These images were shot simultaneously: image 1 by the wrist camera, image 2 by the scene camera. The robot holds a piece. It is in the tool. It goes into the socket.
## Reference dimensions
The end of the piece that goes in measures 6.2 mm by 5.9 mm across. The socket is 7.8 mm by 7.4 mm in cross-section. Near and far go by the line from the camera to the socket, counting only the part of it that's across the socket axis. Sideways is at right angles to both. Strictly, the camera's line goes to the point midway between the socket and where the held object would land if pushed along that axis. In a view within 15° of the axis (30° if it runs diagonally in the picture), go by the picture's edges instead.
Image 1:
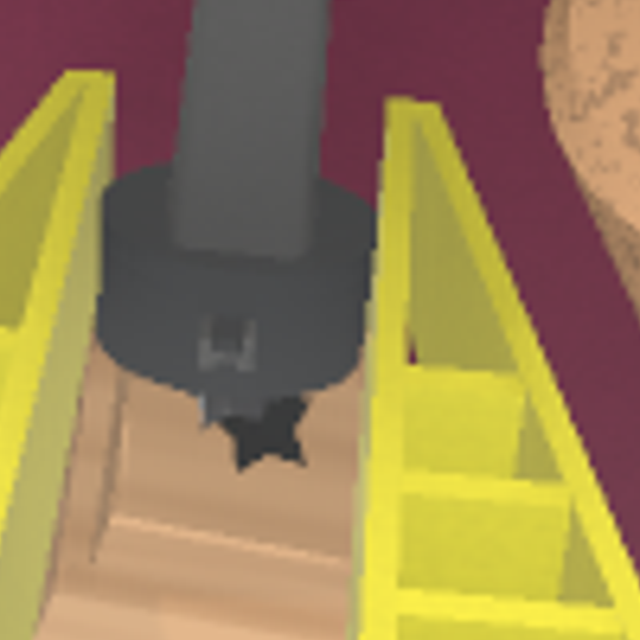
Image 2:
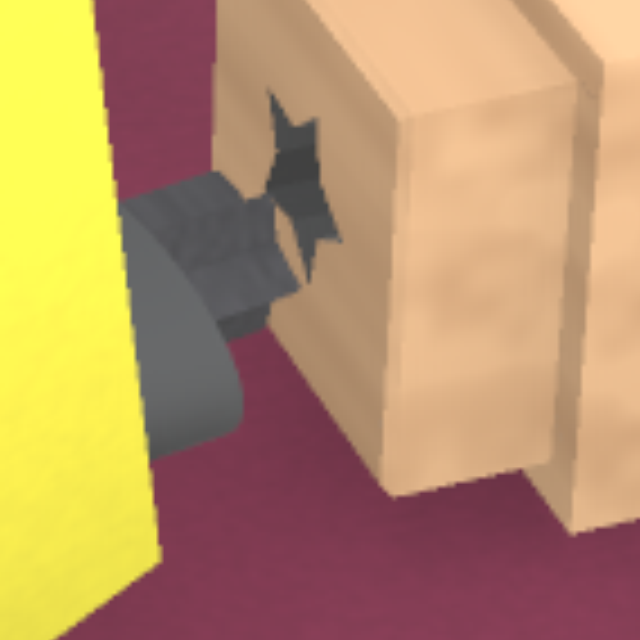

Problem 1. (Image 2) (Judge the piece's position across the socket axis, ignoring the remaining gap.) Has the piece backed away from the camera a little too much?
No
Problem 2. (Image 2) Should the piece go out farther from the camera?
Yes
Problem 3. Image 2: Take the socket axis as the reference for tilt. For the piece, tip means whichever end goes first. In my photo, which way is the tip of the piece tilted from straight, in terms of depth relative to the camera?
Away from the camera
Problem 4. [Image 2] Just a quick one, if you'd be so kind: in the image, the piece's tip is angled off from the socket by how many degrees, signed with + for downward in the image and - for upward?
-6°
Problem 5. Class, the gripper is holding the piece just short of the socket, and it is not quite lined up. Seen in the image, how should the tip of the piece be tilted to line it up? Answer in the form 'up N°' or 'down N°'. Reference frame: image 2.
down 6°
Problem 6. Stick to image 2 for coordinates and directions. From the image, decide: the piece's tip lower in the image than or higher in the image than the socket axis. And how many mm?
1.9 mm lower
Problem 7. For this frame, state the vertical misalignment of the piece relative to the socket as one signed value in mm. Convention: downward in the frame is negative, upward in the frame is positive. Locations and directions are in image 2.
-1.9 mm
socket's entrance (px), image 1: (261, 422)
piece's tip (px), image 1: (223, 390)
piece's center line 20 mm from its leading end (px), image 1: (240, 217)
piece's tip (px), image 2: (256, 246)
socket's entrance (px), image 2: (299, 184)
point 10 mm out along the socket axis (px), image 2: (52, 236)
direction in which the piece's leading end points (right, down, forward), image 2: [0.86, -0.27, 0.43]
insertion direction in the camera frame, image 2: [0.94, -0.18, 0.30]
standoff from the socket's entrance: 3.1 mm
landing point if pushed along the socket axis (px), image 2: (333, 229)
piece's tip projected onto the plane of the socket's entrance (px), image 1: (212, 414)
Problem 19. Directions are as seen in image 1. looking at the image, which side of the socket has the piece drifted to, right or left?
left
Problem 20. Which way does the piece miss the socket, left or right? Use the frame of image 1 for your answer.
left
